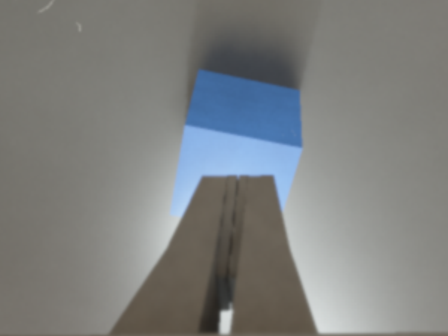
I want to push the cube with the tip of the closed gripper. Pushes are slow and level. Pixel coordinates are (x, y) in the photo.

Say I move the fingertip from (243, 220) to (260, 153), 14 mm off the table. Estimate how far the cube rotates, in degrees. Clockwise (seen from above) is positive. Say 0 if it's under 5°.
-20
